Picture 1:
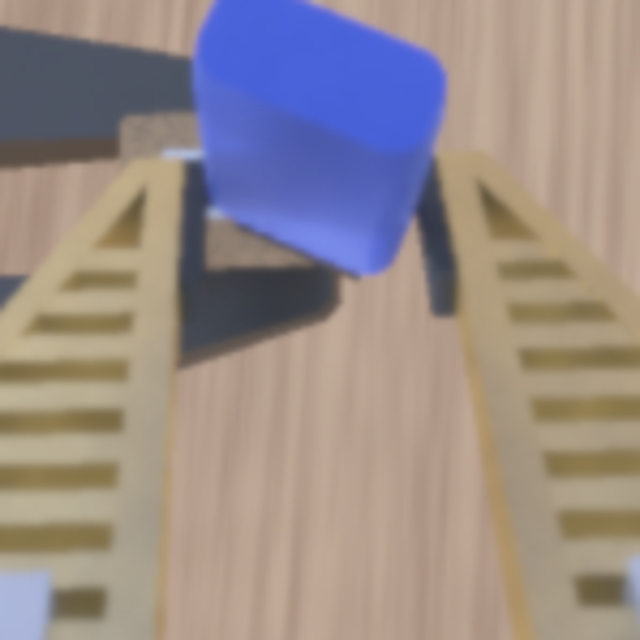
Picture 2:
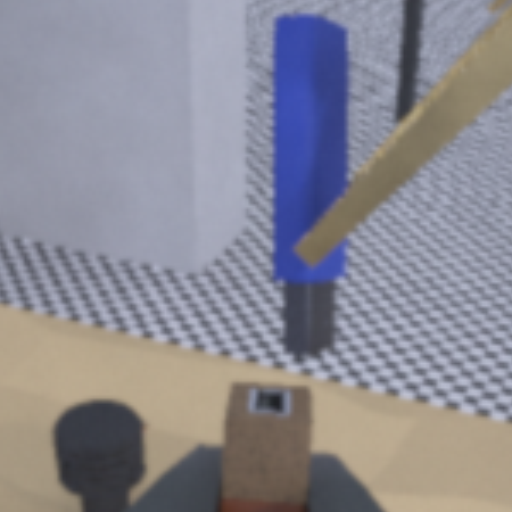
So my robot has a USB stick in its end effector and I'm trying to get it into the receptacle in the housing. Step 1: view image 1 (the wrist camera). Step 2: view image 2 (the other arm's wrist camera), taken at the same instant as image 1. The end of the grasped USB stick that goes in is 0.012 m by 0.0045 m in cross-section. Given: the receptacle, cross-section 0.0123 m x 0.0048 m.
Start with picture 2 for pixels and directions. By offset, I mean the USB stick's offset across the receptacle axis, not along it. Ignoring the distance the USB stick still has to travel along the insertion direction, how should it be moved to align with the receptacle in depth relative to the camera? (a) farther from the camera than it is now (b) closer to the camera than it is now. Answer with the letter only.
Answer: b
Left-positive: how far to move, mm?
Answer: 5.9 mm
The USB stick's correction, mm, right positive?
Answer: -5.9 mm
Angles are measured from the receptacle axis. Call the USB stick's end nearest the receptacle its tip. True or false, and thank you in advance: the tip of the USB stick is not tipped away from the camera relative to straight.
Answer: True
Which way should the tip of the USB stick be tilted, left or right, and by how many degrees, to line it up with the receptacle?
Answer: Left, 4 degrees
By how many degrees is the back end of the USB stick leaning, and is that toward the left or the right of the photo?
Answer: 4°, toward the left.
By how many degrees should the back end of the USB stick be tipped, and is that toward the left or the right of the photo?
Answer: 4°, toward the right.
